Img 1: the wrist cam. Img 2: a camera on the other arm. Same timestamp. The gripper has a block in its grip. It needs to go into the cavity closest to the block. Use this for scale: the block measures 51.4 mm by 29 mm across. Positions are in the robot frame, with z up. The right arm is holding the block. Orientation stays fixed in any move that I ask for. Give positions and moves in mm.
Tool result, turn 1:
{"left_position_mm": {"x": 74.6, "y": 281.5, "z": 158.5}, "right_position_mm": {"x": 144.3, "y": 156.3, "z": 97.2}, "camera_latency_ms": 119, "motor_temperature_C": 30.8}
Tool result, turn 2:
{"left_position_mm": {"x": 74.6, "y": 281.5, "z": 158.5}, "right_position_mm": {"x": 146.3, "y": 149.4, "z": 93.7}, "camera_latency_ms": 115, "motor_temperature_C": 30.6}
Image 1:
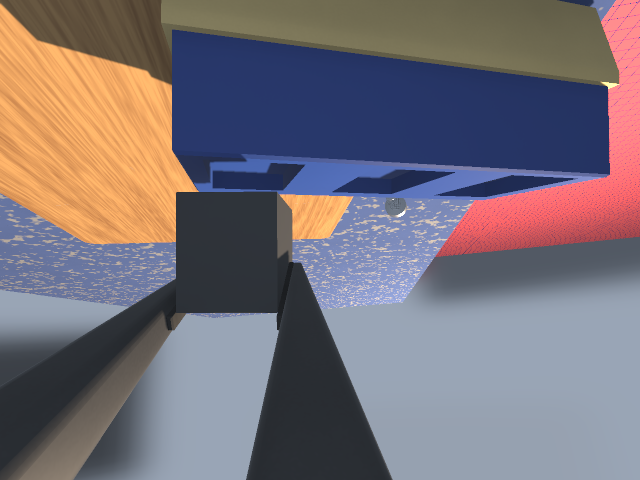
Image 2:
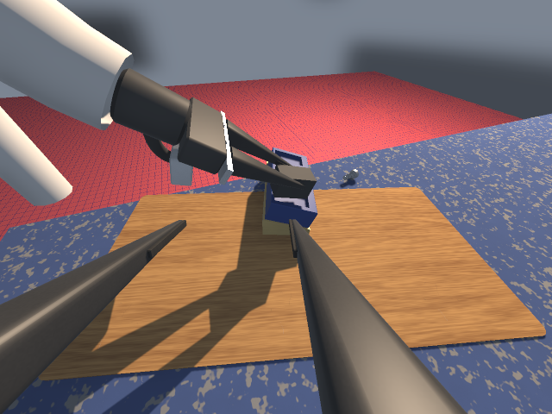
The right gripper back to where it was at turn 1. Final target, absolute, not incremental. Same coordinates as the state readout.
{"x": 144.3, "y": 156.3, "z": 97.2}

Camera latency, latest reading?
115 ms

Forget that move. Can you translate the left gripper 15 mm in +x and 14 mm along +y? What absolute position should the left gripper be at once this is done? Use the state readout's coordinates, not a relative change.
{"x": 89.6, "y": 295.5, "z": 158.5}
